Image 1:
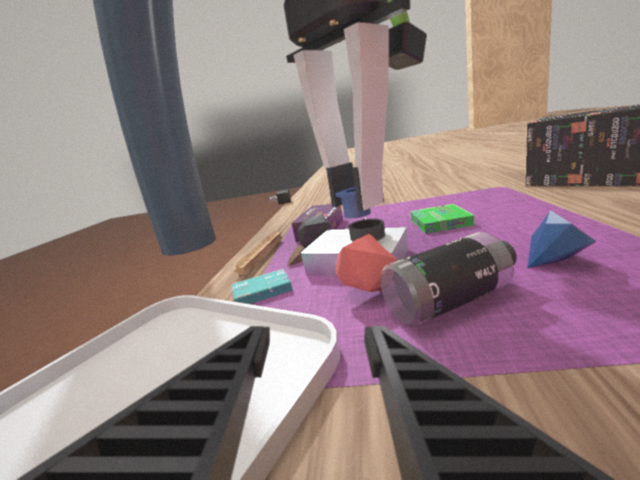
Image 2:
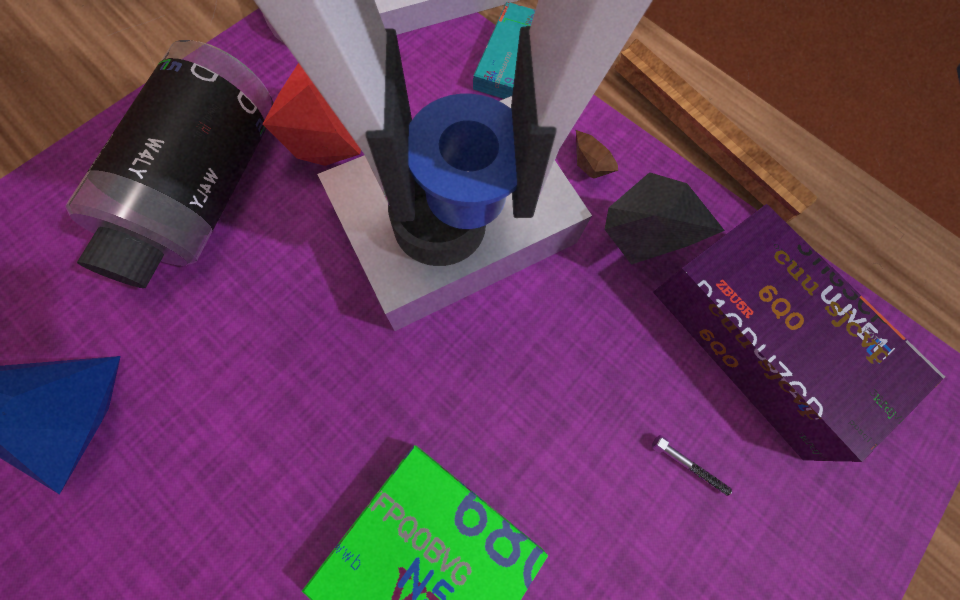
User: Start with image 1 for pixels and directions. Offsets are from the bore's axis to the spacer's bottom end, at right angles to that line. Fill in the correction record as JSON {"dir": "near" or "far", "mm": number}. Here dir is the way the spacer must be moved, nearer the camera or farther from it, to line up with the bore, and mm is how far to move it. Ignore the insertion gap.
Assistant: {"dir": "near", "mm": 6}
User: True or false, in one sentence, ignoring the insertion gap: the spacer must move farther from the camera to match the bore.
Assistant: False, it must not move farther from the camera.
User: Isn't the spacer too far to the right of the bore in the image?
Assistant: No
